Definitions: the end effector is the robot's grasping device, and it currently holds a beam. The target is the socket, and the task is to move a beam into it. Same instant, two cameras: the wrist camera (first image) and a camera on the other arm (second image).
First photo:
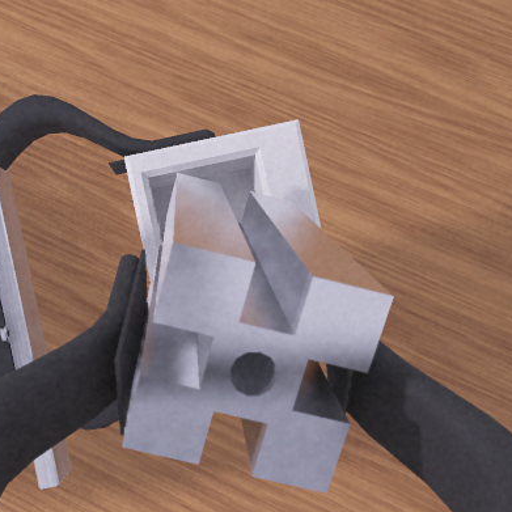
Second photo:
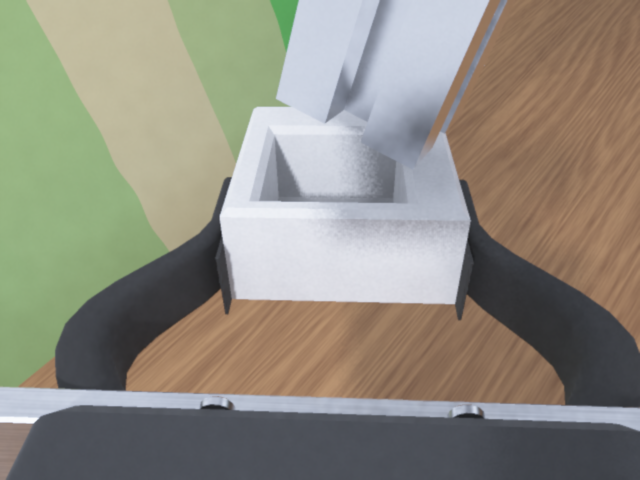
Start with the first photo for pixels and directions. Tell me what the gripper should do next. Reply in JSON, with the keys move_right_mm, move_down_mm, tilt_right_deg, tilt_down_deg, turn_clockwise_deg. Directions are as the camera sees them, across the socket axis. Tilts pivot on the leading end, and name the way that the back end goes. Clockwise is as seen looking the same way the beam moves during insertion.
{"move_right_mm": -1.4, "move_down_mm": -8.0, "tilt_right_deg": -1, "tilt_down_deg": -16, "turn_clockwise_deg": -26}
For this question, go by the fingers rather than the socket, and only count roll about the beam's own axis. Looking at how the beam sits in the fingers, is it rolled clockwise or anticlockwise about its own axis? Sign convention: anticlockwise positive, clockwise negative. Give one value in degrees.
-12
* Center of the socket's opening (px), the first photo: [212, 219]
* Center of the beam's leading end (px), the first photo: [219, 244]
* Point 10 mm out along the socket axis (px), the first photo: [213, 214]
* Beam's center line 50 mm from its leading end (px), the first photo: [232, 293]
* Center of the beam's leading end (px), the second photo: [373, 108]
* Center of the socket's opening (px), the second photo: [334, 160]
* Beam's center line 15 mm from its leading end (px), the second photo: [399, 38]
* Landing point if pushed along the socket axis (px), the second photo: [371, 160]
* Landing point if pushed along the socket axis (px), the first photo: [218, 248]
